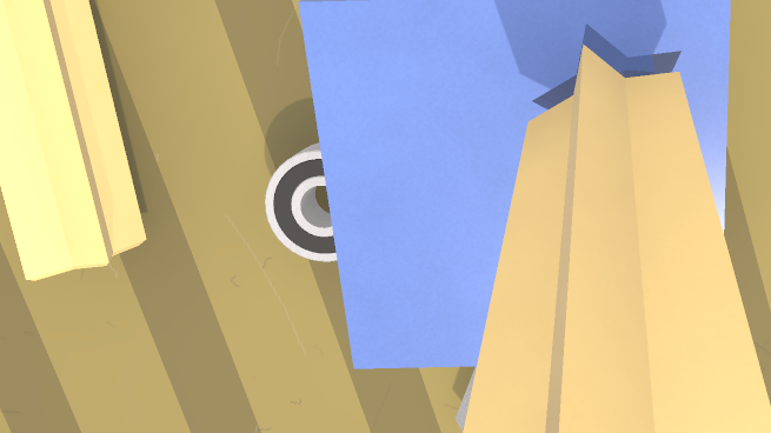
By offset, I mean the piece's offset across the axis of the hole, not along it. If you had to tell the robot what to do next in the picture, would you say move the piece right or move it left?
I'd say move it right.
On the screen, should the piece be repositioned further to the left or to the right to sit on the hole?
It should be repositioned further to the right.
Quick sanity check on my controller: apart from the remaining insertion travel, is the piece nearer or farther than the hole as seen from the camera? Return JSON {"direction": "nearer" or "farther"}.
{"direction": "farther"}
